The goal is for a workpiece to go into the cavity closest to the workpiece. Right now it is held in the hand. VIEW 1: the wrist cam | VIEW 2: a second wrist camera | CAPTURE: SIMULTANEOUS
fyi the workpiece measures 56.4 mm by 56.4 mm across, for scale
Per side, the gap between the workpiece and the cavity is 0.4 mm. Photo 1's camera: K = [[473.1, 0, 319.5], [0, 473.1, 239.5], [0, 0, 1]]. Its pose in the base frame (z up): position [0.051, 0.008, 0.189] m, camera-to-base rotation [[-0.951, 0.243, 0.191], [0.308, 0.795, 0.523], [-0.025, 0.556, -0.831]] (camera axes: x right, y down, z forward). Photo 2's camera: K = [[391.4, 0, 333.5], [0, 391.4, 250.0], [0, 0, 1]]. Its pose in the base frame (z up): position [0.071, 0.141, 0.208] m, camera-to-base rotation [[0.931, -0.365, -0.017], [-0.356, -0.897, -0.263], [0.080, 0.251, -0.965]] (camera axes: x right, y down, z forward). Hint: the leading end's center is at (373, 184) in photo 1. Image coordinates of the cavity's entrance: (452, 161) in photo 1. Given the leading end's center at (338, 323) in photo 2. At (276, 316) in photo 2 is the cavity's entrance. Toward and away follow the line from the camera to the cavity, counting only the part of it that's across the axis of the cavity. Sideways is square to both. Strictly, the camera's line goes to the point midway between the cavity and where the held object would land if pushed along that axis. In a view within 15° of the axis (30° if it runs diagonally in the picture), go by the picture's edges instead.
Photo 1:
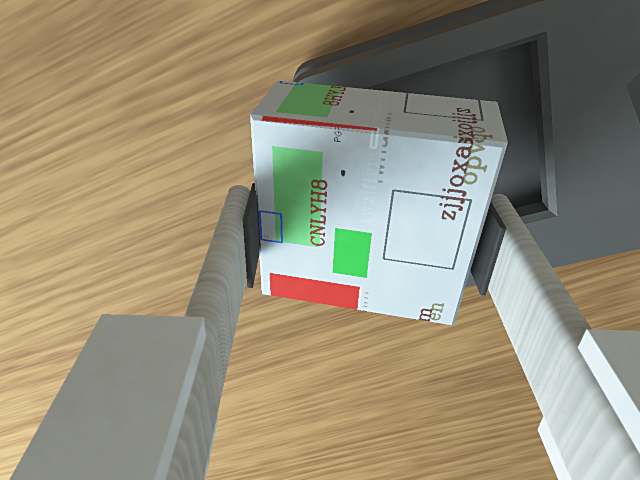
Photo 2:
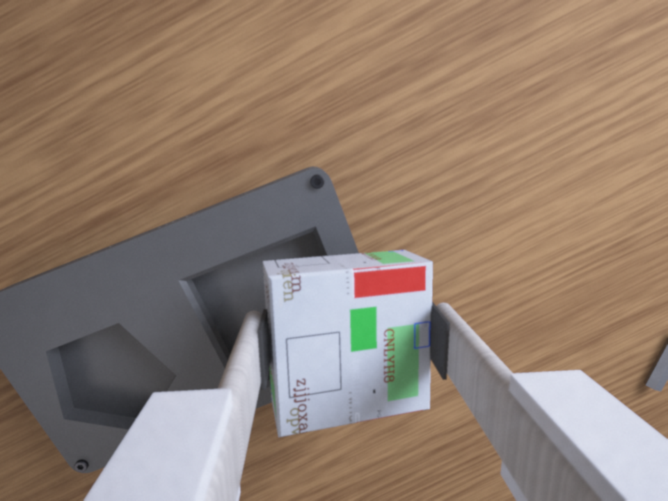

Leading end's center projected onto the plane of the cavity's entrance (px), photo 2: (335, 309)
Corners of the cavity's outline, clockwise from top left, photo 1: (339, 103), (539, 40), (550, 212), (385, 253)
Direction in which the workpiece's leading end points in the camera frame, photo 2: [-0.25, -0.18, 0.95]
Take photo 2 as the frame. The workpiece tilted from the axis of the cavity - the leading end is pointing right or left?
Left
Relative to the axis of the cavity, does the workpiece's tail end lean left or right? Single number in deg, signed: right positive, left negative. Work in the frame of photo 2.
10
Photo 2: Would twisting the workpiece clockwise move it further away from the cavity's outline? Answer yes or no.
Yes
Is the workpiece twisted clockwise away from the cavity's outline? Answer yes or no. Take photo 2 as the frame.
Yes
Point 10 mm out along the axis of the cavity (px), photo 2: (274, 326)
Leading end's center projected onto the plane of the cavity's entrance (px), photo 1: (370, 163)
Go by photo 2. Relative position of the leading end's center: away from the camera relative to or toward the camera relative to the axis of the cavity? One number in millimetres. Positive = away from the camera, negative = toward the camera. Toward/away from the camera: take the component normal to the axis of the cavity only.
-2
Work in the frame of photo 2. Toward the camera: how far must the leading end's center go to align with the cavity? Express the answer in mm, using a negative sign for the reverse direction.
-2
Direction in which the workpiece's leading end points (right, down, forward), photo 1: [0.20, -0.59, 0.78]
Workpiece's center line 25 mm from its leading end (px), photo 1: (362, 233)
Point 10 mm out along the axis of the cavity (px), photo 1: (458, 175)
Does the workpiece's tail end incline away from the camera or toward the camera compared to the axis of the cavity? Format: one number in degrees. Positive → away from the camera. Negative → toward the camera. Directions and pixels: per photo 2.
-4
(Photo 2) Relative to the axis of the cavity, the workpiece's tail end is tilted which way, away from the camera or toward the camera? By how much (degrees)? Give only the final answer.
Toward, 4°
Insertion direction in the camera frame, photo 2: [-0.08, -0.25, 0.96]
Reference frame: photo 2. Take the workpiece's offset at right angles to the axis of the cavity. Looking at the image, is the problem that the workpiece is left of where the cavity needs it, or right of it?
It's right of it.
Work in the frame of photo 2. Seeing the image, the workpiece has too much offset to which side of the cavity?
The right
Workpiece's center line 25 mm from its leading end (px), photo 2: (357, 349)
